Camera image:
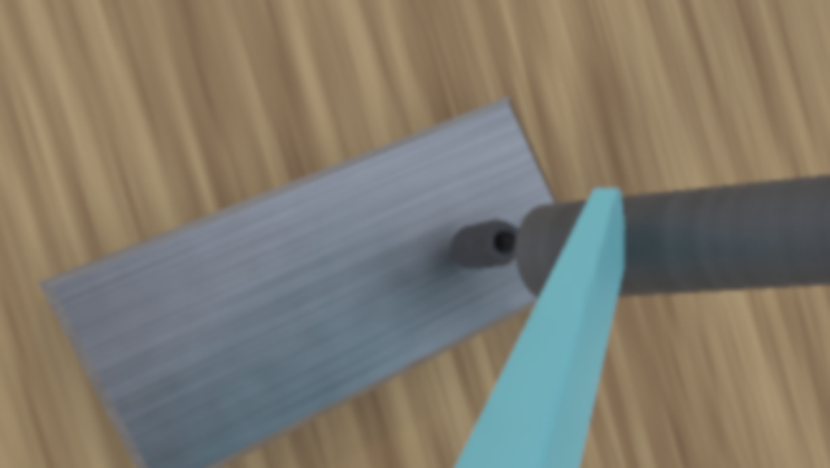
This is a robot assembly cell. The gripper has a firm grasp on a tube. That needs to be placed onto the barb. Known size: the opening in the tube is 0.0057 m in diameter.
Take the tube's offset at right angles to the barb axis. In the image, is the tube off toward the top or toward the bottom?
Bottom
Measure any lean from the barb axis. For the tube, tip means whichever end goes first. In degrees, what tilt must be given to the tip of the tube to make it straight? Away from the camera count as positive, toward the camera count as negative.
+32°
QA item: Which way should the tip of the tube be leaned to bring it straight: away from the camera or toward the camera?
The tip should be leaned 32° away from the camera.
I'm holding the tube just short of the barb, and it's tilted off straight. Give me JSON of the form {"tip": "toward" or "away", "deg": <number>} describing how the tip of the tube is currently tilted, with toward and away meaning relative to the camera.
{"tip": "toward", "deg": 32}
